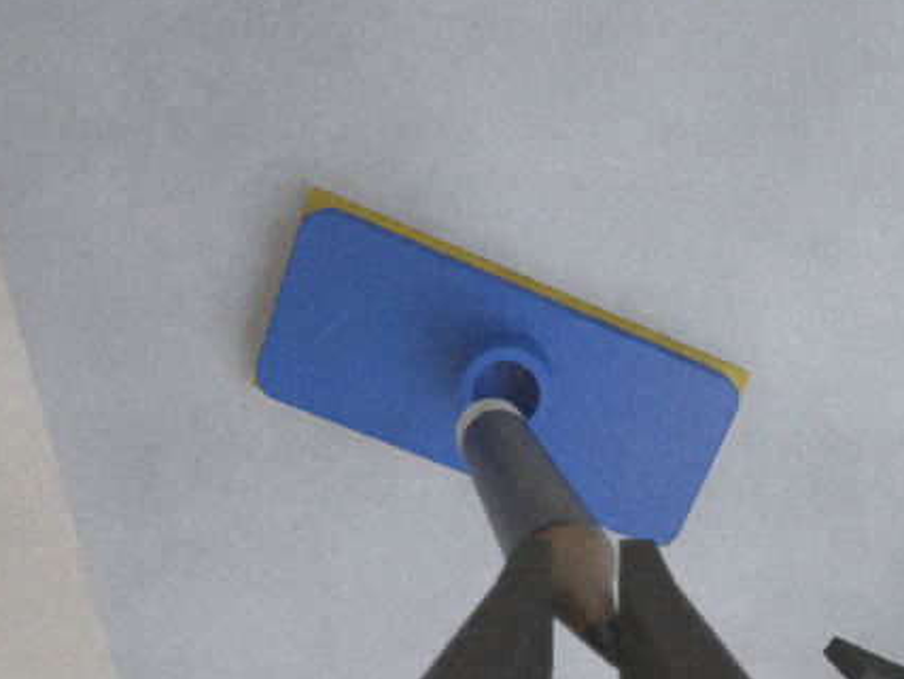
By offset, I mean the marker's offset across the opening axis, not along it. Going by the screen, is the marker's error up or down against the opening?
The error is down on the screen.
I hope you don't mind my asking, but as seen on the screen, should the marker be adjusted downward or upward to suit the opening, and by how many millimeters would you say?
Upward, 3.7 mm
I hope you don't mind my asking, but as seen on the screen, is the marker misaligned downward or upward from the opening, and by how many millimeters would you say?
Downward, 3.7 mm
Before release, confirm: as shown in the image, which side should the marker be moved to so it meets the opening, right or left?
Right
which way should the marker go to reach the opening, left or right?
right
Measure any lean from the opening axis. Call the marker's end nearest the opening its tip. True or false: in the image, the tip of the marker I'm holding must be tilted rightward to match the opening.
True
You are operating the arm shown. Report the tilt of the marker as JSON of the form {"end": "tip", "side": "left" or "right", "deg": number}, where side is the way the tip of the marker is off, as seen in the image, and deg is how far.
{"end": "tip", "side": "left", "deg": 9}
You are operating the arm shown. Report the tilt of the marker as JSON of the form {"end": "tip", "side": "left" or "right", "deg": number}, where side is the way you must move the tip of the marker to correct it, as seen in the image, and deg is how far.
{"end": "tip", "side": "right", "deg": 9}
